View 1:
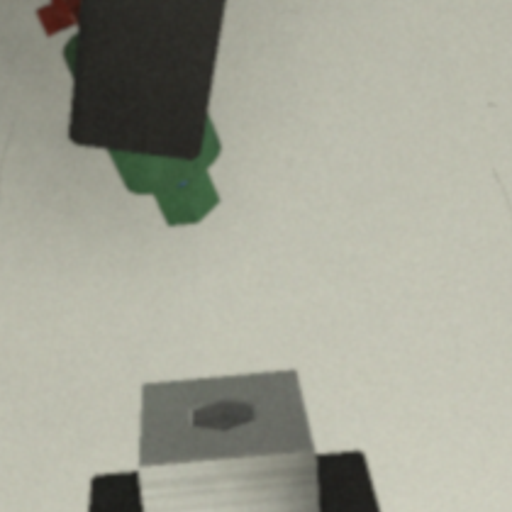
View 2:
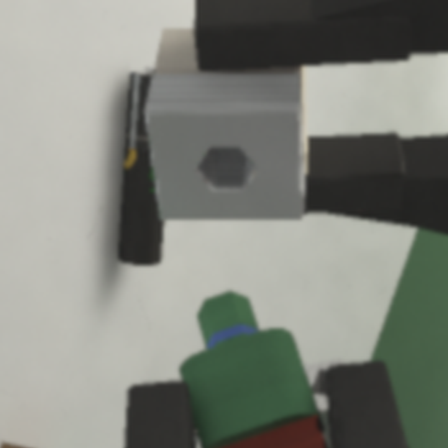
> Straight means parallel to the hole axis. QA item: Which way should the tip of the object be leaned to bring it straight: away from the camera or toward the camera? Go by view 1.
The tip should be leaned 18.8° toward the camera.
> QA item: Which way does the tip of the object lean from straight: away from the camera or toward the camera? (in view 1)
The tip leans 18.8° away from the camera.
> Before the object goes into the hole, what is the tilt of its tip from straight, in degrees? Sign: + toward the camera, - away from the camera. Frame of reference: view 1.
-18.8°
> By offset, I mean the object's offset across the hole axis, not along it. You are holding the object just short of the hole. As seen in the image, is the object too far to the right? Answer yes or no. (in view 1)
No
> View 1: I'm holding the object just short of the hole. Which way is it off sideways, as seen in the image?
Left.
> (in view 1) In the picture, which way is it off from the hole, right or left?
left
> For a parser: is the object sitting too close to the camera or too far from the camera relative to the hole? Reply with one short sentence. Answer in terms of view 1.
It is too close to the camera.
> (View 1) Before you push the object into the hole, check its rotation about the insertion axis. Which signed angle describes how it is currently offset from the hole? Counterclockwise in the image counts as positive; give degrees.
+10.4°
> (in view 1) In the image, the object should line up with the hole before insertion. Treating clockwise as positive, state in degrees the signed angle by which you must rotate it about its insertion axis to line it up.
+10.4°
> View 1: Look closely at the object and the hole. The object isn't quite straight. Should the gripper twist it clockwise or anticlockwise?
clockwise
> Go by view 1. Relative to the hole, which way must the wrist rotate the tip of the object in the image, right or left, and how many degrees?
Left, 15.3 degrees
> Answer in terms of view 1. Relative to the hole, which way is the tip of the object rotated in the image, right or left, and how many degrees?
Right, 15.3 degrees
